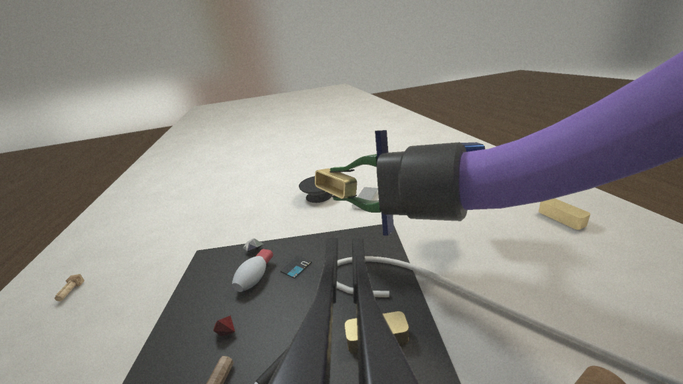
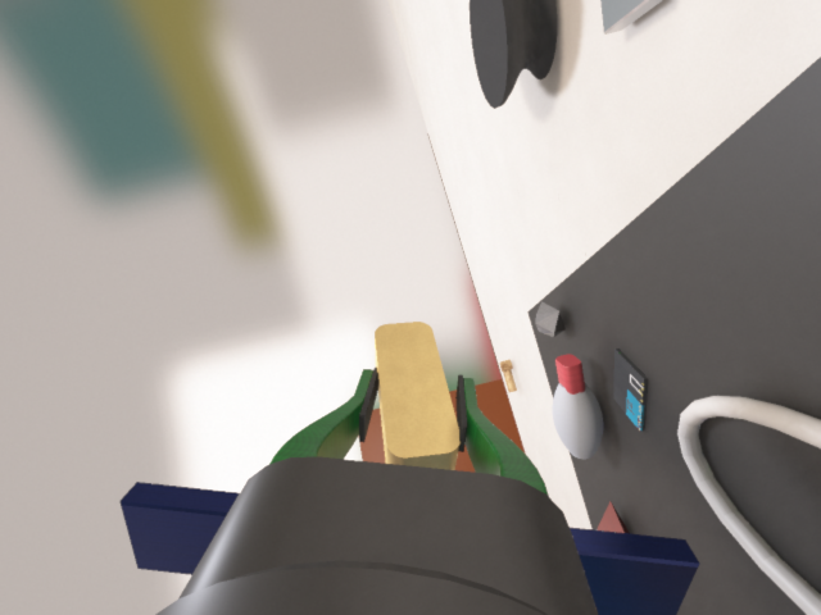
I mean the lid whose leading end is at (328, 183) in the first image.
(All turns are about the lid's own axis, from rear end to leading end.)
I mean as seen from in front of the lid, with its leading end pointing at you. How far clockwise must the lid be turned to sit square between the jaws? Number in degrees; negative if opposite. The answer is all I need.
-13

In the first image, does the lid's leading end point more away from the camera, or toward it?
toward

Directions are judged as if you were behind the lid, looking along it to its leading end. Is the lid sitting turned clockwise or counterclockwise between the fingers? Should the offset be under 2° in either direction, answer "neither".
counterclockwise

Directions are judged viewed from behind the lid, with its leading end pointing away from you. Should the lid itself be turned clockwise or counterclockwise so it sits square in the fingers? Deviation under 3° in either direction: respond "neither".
clockwise
